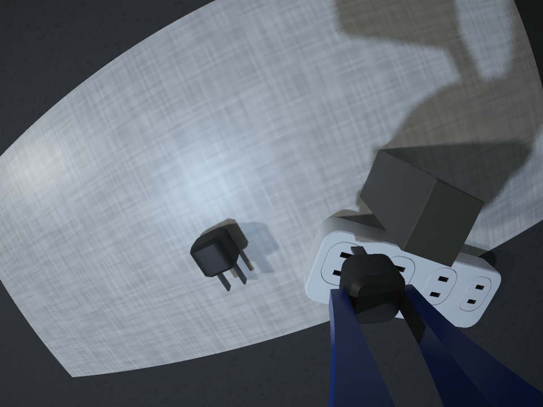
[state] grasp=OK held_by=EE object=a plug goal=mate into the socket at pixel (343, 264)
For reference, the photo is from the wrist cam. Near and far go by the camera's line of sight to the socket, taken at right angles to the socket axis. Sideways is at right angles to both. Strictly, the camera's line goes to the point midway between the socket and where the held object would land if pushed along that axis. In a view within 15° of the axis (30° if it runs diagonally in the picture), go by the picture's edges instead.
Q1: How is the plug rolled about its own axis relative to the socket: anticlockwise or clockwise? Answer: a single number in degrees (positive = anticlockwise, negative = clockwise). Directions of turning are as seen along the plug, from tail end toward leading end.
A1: 15
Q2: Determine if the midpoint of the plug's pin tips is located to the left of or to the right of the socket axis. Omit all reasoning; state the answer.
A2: right
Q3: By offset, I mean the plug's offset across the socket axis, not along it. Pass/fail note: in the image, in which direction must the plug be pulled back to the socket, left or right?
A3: Left
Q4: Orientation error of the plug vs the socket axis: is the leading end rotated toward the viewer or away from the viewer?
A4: toward
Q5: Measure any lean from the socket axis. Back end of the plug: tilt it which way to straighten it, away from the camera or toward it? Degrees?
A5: Toward the camera, 2°
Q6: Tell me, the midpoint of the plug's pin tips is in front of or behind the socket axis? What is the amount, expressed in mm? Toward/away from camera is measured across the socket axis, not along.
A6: in front, 15.5 mm
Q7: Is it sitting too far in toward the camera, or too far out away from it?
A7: Too far in toward the camera
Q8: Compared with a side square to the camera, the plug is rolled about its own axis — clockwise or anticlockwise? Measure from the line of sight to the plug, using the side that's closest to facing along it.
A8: clockwise
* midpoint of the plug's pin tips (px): [355, 258]
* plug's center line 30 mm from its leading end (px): [371, 290]
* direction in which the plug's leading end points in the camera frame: [0.00, -0.31, 0.95]
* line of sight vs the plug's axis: 32°
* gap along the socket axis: 24.5 mm
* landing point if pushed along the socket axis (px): [346, 239]
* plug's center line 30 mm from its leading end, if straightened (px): [368, 290]
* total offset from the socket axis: 17.2 mm
